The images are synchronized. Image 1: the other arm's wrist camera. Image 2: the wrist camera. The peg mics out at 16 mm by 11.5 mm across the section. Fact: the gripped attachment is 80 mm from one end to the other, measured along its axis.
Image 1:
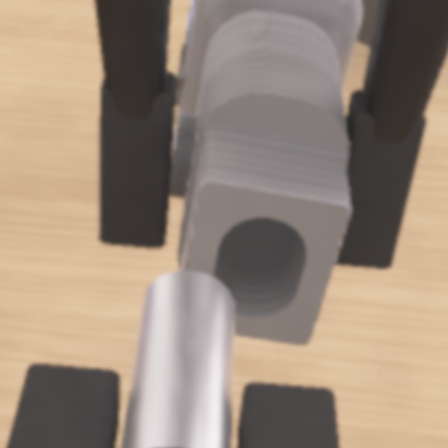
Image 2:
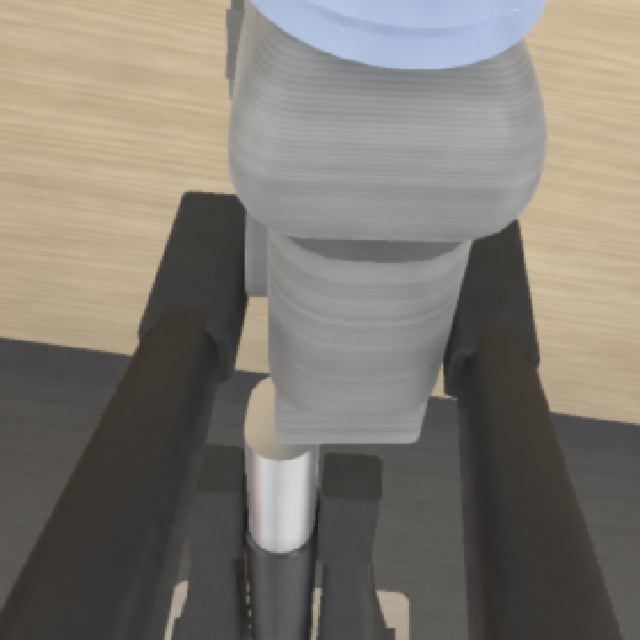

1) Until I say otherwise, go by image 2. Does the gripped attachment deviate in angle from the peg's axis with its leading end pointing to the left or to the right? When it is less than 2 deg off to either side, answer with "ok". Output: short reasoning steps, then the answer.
Leading end at (345, 370)
50 mm back along its center line: (376, 83)
If it were straight, that would be at (373, 76)
The difference has a component of 2.3 px to the right
At about 9.76 px/mm, that's 2.3 / 9.76 = 0.2 mm
Its back end leans asin(0.2 / 50) = 0° that way
Final answer: ok
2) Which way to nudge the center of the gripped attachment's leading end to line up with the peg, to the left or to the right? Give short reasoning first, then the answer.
Leading end at (345, 370), peg at (284, 415)
Gap along the axis ≈ 13.0 mm
Pushed straight on, it lands at (341, 420)
Its miss has a component of 57.3 px to the right
Scale that way ≈ 6.44 px/mm
Offset = 57.3 / 6.44 = 8.9 mm
Final answer: Left
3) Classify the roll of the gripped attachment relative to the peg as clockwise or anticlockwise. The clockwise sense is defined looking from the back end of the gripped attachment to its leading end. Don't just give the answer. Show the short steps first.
Across its leading end, its midline runs from (277, 370) to (412, 370)
Matched to the peg, that would run from (278, 365) to (412, 375)
So it's rolled about 5° anticlockwise
Final answer: Anticlockwise
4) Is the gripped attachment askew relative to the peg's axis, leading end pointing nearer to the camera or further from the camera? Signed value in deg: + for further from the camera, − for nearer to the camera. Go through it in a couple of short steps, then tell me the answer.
If it were straight, the gripped attachment would be seen about 37° from end-on
It's seen about 35° from end-on
Its back end leans 37 - 35 = 2° nearer to the camera, so its leading end points further from the camera
Final answer: 2
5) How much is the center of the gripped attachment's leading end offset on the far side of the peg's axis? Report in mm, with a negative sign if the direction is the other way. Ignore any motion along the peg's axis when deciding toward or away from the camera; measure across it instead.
-0.8
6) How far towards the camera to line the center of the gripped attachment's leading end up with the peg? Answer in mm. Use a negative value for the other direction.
-0.8
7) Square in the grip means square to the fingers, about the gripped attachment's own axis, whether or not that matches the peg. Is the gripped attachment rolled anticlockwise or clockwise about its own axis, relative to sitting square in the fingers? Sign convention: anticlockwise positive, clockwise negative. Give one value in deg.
5
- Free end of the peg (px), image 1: (187, 324)
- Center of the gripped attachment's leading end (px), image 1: (258, 269)
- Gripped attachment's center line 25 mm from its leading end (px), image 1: (259, 173)
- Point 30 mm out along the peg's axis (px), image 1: (197, 200)
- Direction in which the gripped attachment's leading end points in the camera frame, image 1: [-0.03, 0.70, -0.72]
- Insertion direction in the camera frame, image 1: [-0.02, 0.68, -0.73]
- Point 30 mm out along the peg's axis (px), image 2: (285, 284)
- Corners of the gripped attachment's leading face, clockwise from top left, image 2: (280, 305), (406, 307), (419, 444), (274, 445)
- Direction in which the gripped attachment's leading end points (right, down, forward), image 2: [-0.11, 0.71, 0.70]
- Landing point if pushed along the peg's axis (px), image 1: (259, 328)
